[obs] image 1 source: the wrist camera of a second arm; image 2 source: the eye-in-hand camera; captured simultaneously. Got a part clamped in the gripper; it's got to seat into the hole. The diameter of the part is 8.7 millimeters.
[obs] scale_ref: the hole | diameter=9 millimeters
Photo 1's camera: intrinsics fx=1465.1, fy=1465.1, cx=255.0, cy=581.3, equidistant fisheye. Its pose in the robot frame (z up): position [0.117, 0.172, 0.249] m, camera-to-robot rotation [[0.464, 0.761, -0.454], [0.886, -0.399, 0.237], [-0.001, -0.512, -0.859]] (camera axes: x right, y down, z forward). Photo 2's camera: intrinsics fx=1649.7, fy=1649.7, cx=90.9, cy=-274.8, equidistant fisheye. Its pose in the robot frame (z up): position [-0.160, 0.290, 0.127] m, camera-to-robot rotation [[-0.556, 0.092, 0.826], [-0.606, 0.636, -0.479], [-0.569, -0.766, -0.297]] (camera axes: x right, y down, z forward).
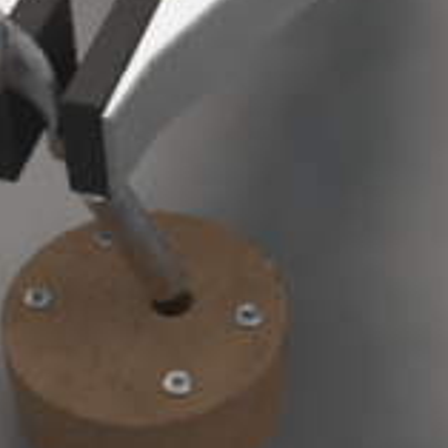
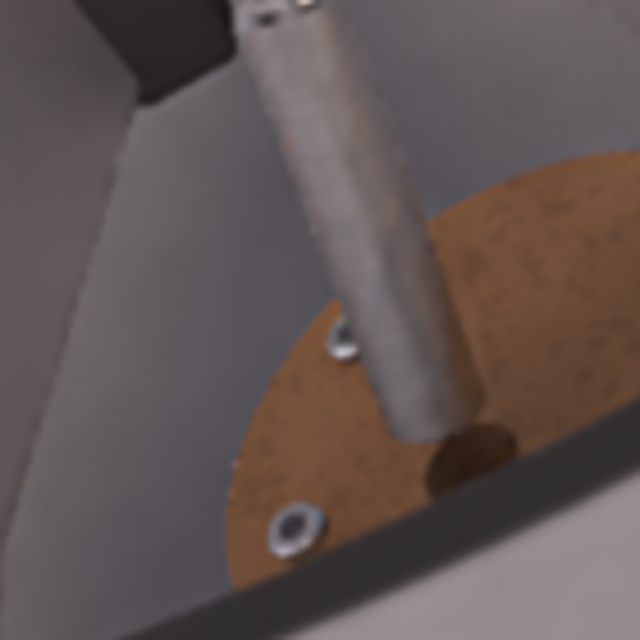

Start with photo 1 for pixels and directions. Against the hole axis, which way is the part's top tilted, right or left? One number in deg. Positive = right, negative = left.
-17

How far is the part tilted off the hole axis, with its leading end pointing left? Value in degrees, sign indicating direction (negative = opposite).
-17

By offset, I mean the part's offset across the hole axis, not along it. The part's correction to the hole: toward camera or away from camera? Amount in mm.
Away from camera, 0.9 mm.

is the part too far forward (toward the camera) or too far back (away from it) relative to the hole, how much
too far forward, 0.9 mm

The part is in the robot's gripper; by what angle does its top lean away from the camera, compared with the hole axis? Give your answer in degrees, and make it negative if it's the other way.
-10
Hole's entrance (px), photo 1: (171, 300)
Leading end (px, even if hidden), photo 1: (168, 284)
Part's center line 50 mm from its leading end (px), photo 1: (73, 145)
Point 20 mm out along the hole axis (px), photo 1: (167, 232)
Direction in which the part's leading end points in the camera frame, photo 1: [0.28, 0.32, 0.91]
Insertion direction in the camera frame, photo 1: [0.00, 0.51, 0.86]
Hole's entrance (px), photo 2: (471, 465)
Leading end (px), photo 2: (439, 418)
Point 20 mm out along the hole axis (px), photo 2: (355, 329)
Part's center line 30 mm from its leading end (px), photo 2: (324, 103)
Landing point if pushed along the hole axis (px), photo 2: (470, 456)
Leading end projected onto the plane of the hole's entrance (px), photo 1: (169, 304)
